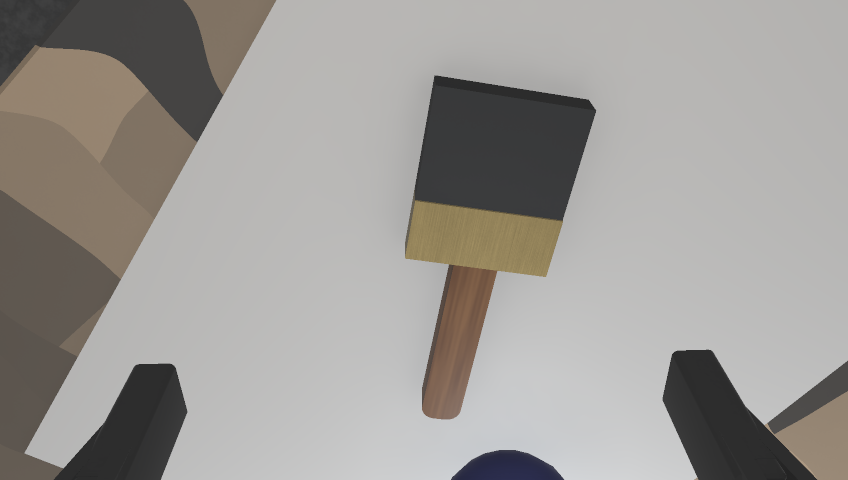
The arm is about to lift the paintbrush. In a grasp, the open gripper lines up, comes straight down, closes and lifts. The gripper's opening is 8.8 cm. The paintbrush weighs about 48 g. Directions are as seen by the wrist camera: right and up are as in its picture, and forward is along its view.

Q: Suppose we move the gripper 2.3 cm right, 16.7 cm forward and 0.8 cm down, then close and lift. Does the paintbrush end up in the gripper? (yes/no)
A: yes

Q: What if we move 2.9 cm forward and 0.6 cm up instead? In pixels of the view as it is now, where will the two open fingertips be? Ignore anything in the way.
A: [228, 331] and [619, 321]

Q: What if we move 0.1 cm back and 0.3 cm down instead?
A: [181, 405] and [667, 393]

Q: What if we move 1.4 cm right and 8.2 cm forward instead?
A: [326, 328] and [615, 321]

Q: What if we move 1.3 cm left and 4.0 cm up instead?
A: [112, 165] and [596, 153]
